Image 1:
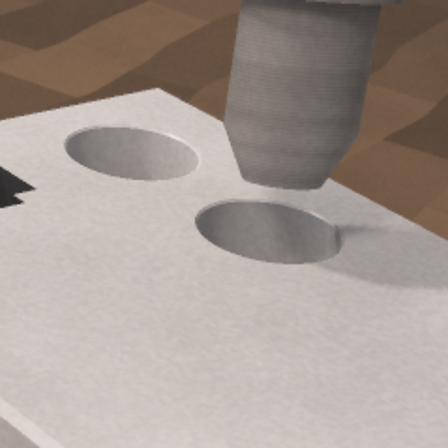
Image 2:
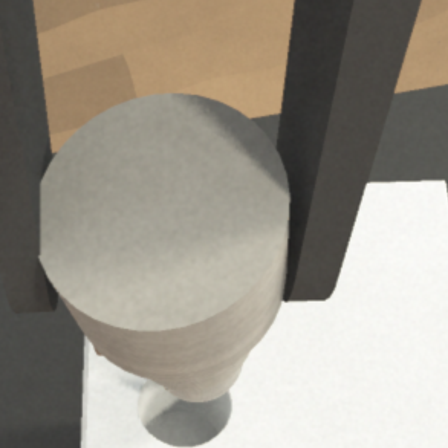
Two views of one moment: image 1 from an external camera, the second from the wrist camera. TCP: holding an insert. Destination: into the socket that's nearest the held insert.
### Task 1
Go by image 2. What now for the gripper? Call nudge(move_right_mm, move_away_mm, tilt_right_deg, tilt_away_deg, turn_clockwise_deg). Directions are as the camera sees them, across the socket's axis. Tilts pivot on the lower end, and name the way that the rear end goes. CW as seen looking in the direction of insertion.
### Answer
nudge(-2.3, -2.7, 7, 12, 0)
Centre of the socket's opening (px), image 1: [269, 230]
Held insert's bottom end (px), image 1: [281, 181]
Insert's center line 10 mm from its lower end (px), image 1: [297, 84]
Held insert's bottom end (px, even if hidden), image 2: [201, 369]
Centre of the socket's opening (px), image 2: [184, 404]
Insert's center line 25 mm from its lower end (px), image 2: [185, 312]
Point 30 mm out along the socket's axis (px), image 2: [190, 304]
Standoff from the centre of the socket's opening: 7.2 mm
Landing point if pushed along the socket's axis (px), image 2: [199, 390]
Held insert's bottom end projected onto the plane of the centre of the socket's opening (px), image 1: [268, 244]
